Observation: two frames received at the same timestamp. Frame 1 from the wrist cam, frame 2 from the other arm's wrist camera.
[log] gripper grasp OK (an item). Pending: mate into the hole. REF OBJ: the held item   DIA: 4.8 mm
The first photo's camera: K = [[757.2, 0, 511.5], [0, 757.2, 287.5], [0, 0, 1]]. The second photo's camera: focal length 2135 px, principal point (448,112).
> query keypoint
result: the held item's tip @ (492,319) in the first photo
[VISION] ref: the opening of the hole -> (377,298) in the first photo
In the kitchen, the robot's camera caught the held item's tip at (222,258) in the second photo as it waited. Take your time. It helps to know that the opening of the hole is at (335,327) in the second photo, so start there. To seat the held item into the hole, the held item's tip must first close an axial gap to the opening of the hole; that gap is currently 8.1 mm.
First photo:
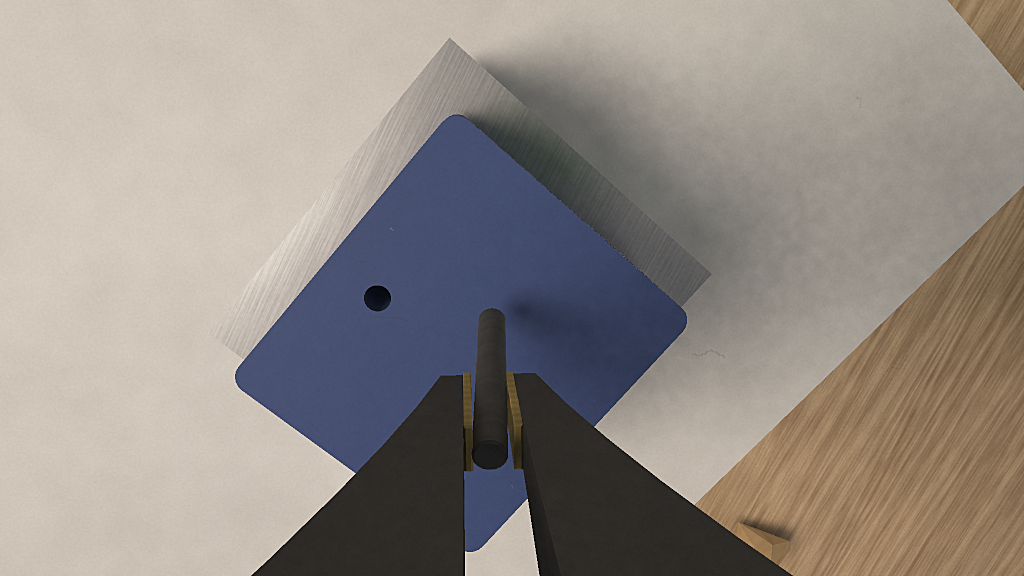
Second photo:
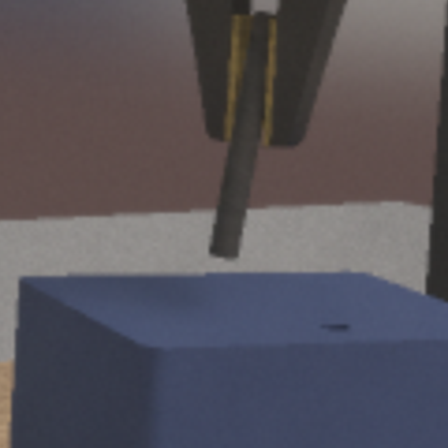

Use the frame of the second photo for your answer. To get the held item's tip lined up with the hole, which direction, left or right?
Right
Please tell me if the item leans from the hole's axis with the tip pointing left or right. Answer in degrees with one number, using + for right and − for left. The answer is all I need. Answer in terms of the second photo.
-7
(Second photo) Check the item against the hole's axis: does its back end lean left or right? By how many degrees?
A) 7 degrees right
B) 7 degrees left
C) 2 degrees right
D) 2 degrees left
A
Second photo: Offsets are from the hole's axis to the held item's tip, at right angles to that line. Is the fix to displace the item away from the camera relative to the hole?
No
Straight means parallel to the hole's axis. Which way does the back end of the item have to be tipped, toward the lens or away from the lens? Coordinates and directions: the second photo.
Toward the lens
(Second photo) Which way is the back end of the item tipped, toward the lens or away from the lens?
Away from the lens
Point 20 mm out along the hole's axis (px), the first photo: (364,329)
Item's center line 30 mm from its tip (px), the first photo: (490,414)
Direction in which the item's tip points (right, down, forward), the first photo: [-0.02, -0.41, 0.91]
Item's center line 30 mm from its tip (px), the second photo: (257,73)
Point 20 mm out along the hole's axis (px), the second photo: (344,199)
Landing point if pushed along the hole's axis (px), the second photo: (219,308)
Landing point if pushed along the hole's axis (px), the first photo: (490,307)
